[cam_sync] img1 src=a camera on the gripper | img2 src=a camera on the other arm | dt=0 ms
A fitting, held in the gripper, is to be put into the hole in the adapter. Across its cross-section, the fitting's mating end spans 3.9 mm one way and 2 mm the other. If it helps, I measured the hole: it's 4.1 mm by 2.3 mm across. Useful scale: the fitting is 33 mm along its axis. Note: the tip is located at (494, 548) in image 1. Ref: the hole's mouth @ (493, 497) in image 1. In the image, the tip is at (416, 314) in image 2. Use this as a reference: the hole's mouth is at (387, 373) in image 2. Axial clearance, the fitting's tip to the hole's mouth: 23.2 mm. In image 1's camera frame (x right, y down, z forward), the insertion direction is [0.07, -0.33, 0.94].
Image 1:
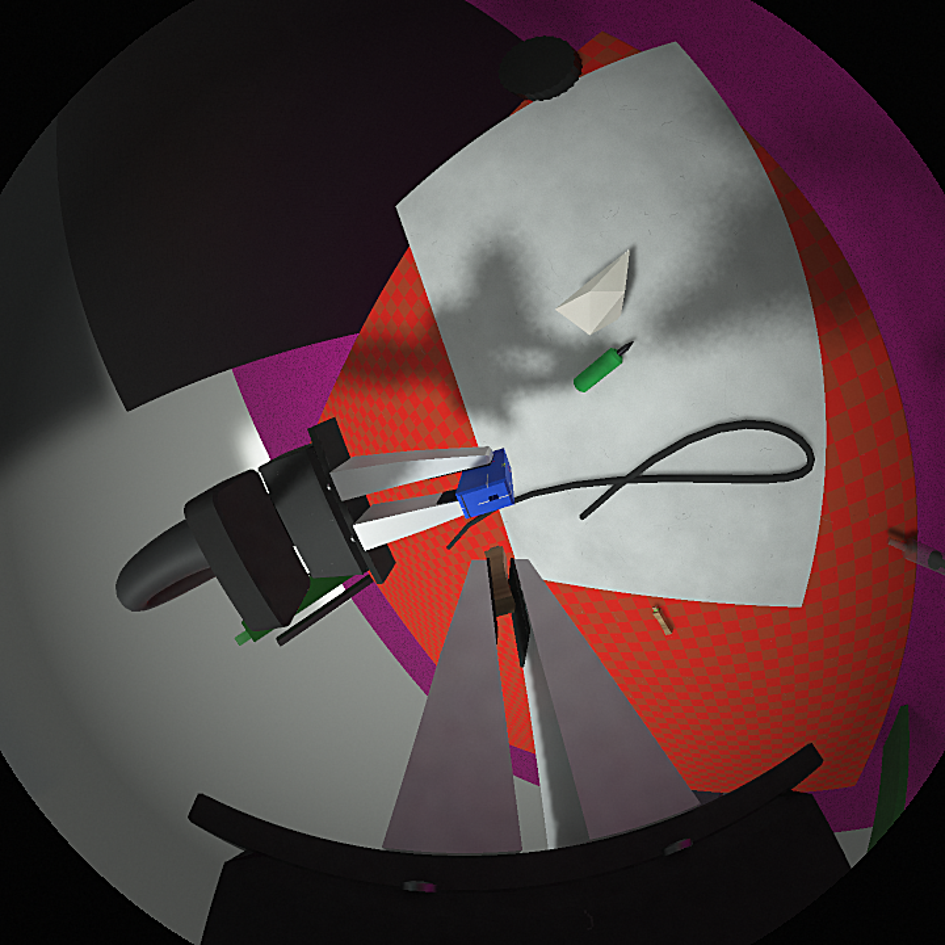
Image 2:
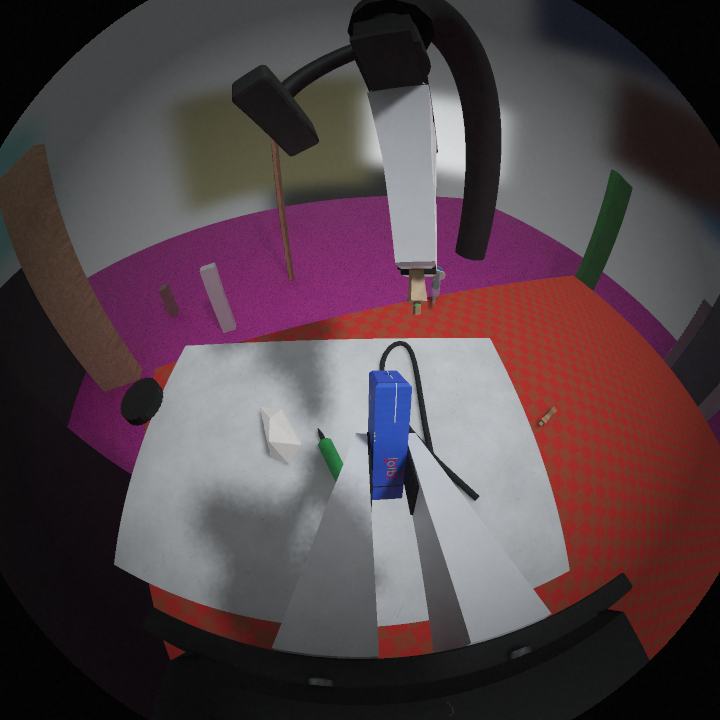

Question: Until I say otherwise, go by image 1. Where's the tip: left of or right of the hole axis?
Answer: right
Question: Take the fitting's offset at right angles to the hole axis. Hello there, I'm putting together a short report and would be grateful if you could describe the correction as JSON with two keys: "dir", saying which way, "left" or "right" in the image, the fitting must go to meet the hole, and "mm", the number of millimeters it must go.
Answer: {"dir": "left", "mm": 1.1}
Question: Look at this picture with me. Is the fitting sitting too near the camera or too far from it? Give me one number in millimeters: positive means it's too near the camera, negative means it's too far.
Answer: -10.6 mm
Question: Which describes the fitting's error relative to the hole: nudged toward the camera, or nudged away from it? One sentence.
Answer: It's nudged away from the camera.
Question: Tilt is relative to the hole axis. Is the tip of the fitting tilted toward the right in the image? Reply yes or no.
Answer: no
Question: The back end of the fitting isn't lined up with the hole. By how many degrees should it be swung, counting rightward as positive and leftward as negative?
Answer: -5.3°
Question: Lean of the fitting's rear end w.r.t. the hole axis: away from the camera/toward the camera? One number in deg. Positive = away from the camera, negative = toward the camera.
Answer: -1.8
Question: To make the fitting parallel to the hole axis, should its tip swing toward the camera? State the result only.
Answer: yes
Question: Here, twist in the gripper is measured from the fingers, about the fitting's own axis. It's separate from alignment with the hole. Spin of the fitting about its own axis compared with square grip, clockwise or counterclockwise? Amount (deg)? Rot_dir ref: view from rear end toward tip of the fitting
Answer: Unclear from this view: somewhere between 10.0 deg counterclockwise and 44.0 deg counterclockwise. I'd look again from closer, or from another side.
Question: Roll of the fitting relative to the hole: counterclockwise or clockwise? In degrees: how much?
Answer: Hard to tell from this view: somewhere between 13.0 deg clockwise and 20.0 deg counterclockwise. I'd look again from closer, or from another side.
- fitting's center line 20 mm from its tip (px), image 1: (499, 580)
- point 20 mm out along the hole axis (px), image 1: (492, 519)
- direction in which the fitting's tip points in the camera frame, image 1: [-0.02, -0.30, 0.95]
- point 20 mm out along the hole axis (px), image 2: (388, 322)
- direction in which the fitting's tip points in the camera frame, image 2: [-0.01, 1.00, 0.07]
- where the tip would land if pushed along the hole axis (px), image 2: (414, 375)
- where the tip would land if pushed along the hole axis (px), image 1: (495, 520)
